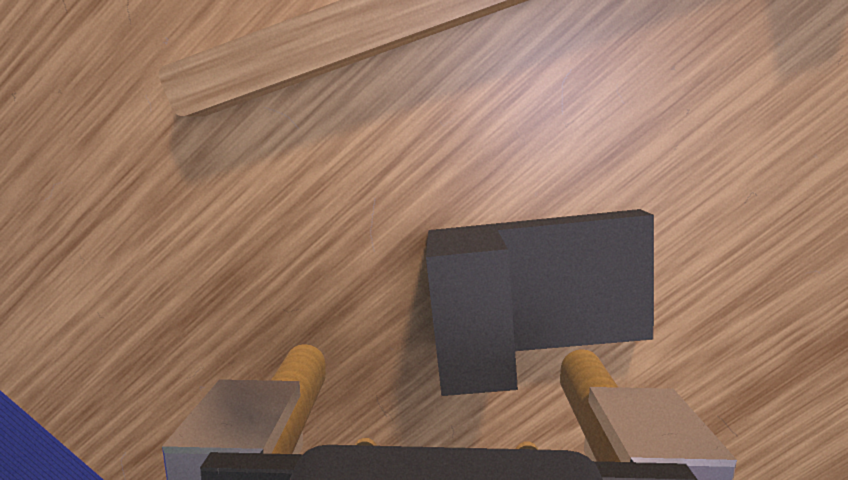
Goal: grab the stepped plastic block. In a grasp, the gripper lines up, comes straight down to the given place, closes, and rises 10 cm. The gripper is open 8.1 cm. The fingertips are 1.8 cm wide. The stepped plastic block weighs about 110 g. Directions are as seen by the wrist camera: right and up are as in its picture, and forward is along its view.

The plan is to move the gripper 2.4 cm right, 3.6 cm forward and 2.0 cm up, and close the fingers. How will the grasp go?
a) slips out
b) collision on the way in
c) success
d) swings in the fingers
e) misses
c
